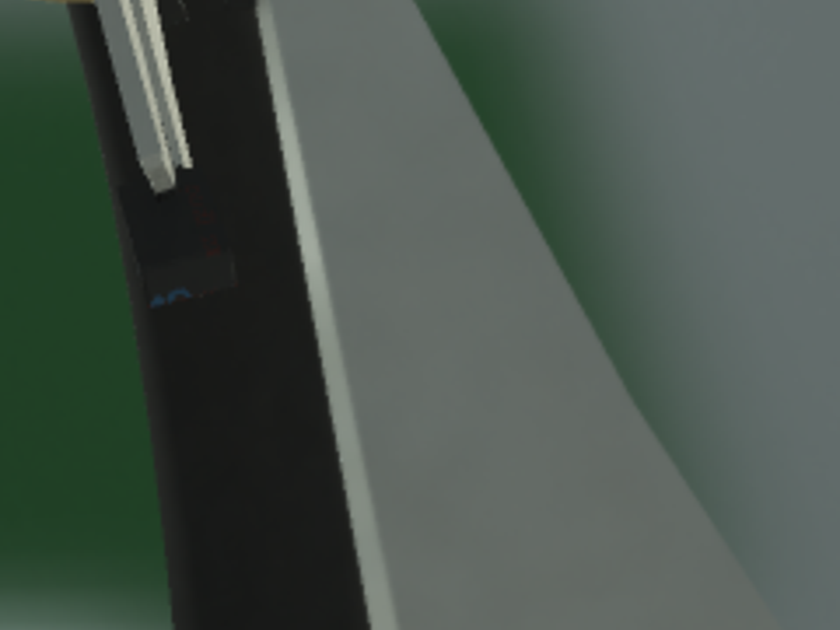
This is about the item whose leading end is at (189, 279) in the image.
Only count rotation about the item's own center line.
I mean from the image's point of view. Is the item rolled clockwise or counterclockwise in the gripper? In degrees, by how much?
11° clockwise
